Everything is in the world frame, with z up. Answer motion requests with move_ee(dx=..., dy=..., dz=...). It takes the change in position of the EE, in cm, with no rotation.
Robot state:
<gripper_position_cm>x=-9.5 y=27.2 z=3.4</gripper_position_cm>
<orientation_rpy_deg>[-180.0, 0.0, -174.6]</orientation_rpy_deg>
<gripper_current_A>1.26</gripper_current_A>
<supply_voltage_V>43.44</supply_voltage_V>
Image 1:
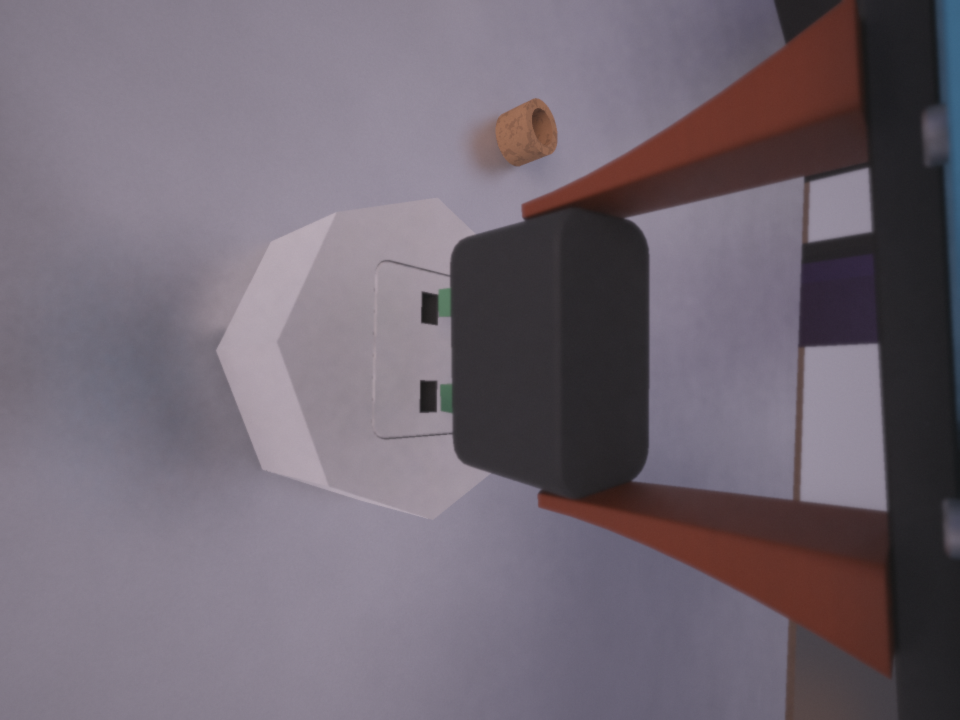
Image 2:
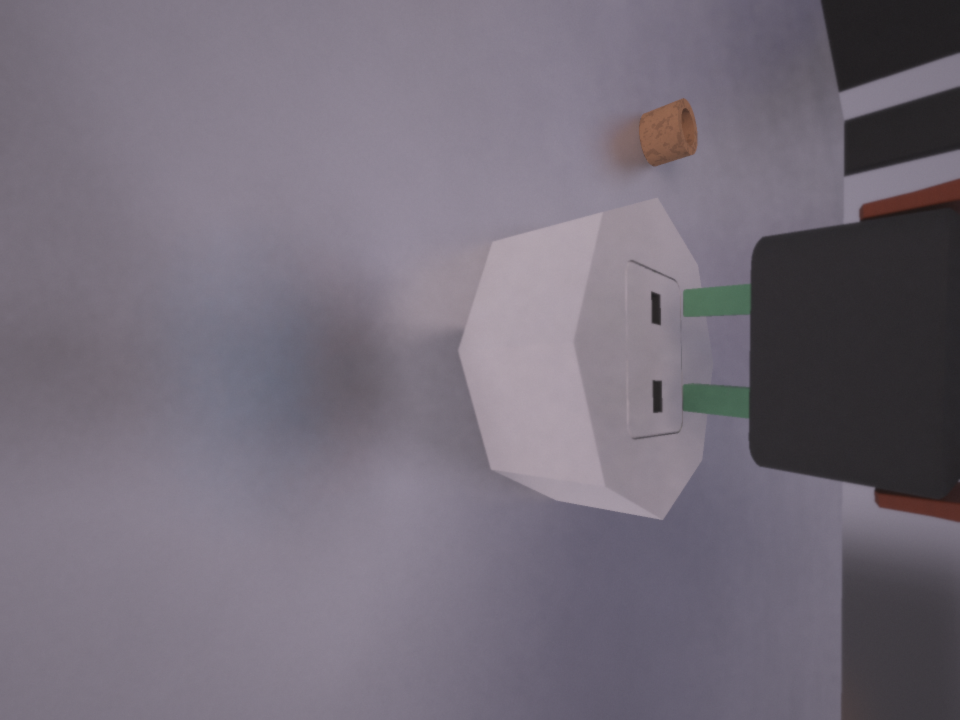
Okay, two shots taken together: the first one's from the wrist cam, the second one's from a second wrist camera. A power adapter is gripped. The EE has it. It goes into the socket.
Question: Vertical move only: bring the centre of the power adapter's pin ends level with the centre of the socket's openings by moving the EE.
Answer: move_ee(dx=0.0, dy=0.0, dz=-0.8)
